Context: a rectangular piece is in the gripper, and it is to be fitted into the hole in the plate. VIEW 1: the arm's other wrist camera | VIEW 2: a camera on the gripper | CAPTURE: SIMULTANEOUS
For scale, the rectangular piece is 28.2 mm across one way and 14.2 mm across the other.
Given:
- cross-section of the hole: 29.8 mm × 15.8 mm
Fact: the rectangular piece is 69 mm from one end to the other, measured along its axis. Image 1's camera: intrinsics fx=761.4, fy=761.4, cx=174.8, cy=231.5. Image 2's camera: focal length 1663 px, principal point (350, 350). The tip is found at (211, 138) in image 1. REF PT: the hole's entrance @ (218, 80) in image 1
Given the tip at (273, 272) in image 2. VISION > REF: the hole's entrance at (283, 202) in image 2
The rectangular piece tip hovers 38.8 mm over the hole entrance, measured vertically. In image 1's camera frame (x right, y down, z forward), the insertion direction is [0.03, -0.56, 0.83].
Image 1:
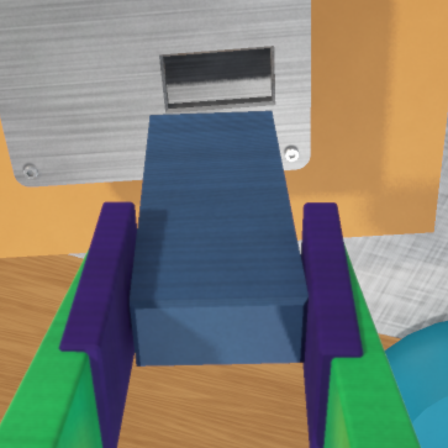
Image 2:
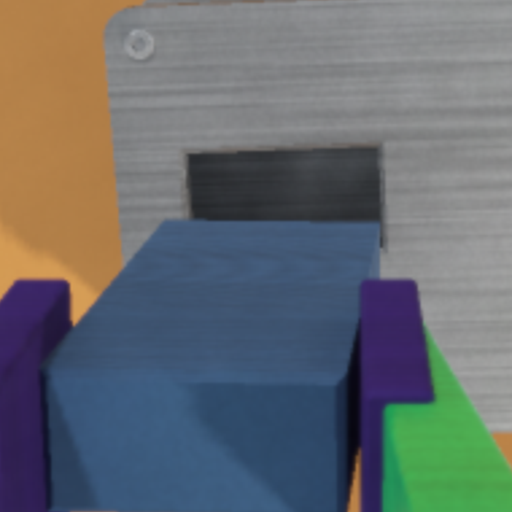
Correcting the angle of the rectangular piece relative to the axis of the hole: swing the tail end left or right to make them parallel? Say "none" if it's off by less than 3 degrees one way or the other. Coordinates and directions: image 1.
none

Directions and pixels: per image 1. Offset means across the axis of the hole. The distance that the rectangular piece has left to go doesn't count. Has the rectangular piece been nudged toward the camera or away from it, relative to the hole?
Toward it

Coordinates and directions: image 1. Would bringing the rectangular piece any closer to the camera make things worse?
Yes

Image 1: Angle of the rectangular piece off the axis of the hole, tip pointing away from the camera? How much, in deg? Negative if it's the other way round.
0

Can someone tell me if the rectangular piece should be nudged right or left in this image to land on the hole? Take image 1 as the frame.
It should be nudged right.

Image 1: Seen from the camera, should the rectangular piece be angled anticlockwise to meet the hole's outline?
Yes

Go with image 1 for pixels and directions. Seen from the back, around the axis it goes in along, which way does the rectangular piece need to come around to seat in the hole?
Counterclockwise

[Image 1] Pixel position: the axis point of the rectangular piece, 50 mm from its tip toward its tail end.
(216, 265)

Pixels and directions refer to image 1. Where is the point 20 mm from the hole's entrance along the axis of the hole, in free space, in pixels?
(219, 110)

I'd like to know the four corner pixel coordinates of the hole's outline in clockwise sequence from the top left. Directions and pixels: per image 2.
(183, 154), (378, 147), (382, 249), (190, 255)

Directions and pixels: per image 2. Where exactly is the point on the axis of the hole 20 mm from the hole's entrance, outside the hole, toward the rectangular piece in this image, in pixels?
(270, 229)

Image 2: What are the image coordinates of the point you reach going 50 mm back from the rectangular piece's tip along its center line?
(221, 384)

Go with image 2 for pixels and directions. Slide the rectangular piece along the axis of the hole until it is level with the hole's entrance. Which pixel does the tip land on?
(297, 213)

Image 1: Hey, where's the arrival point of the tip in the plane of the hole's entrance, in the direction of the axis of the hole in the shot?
(210, 74)
